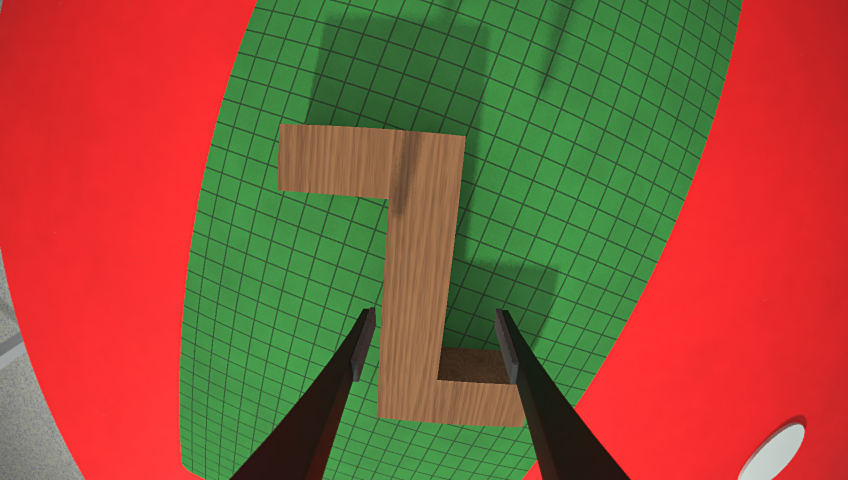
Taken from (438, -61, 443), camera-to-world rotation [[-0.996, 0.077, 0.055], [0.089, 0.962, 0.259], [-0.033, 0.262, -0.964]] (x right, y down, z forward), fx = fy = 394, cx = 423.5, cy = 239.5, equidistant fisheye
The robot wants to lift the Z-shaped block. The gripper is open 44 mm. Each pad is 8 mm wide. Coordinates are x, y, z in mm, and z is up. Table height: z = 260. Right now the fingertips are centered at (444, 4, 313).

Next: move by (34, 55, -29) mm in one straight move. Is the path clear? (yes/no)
no

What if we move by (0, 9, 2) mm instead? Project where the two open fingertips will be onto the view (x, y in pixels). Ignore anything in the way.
(378, 339) and (496, 340)

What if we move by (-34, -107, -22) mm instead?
(442, 23) and (553, 29)

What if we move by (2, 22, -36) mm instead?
(389, 323) and (482, 324)

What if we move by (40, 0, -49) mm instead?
(313, 276) and (400, 278)
